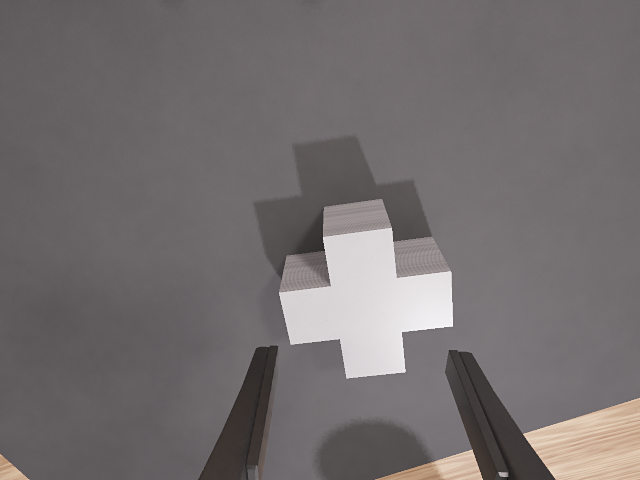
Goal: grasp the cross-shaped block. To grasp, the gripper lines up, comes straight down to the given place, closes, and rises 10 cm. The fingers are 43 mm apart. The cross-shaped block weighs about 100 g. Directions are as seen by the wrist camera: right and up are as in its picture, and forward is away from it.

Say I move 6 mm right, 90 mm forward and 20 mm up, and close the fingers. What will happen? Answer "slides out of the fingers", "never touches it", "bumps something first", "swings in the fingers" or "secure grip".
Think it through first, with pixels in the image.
Open fingertips: [310, 260] and [402, 262]
Their height above the table: 11 mm
Way in: a finger hits the cross-shaped block at [416, 282].
Answer: bumps something first
